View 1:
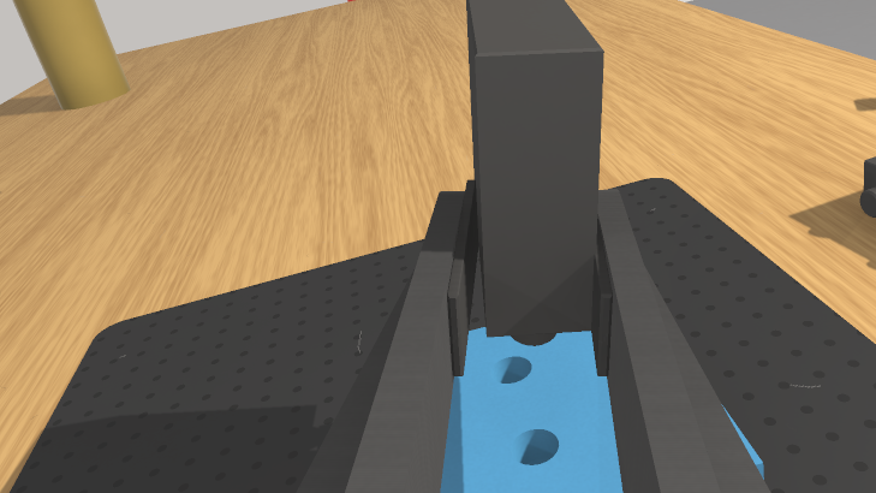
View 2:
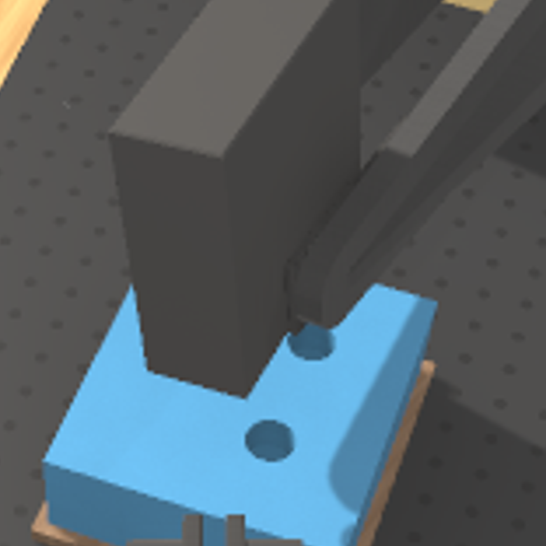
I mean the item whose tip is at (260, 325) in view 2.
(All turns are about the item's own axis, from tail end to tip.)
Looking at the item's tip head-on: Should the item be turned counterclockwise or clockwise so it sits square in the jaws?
counterclockwise
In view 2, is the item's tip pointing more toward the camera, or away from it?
away
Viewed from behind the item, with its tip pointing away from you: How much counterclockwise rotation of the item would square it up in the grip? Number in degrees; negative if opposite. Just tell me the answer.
-6
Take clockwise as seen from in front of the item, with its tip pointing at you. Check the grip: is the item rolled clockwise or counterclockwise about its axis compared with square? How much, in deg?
6 degrees clockwise
